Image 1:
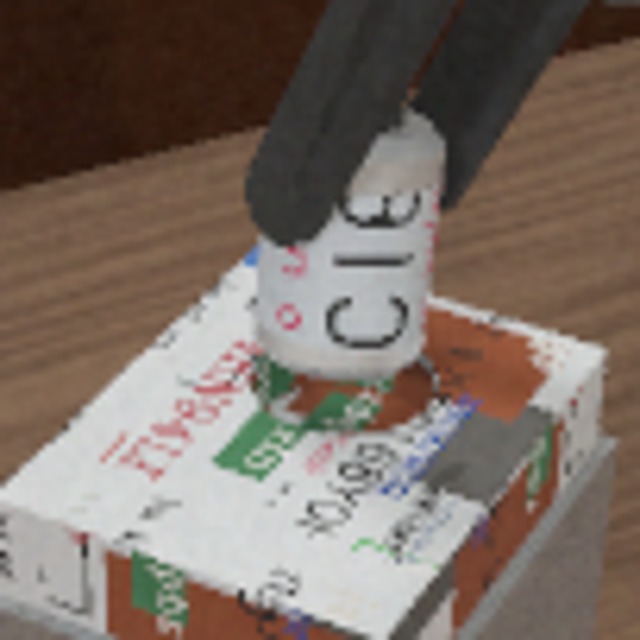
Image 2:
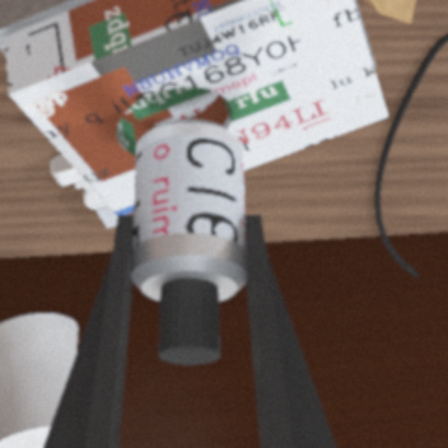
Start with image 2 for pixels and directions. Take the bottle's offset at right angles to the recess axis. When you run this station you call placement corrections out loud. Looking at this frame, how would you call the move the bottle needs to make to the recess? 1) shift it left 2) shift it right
1
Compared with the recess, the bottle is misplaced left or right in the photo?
Right
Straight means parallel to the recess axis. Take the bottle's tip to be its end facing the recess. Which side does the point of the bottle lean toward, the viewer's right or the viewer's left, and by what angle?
The viewer's right, 12°
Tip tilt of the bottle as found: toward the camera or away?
As found, the tip is tilted 4° toward the camera.
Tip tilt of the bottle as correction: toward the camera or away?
As correction, the tip should be tilted 4° away from the camera.
